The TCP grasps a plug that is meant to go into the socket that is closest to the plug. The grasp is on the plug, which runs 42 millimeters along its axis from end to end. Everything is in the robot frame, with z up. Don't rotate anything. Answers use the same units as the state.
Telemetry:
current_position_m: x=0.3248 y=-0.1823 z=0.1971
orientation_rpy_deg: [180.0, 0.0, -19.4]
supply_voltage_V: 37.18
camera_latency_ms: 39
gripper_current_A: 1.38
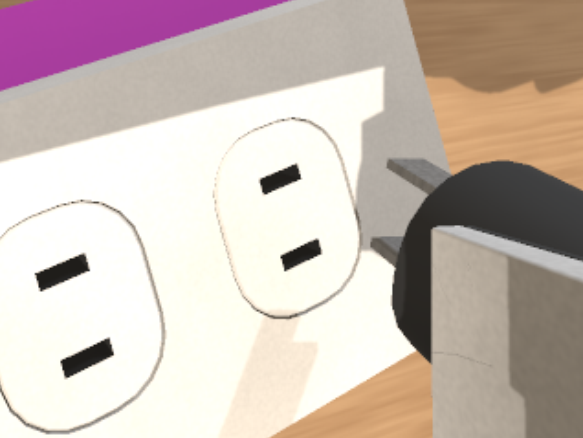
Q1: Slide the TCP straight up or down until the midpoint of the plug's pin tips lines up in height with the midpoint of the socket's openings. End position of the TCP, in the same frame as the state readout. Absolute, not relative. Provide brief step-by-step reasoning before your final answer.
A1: Now at x=0.3248 y=-0.1823 z=0.1971
Move by x=0.0000 y=0.0000 z=-0.0105
x: 0.3248 + 0.0000 = 0.3248
y: -0.1823 + 0.0000 = -0.1823
z: 0.1971 - 0.0105 = 0.1866
Answer: x=0.3248 y=-0.1823 z=0.1866

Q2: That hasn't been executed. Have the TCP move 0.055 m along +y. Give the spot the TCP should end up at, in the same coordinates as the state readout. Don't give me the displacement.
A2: x=0.3248 y=-0.1273 z=0.1971

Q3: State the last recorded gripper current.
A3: 1.38 A
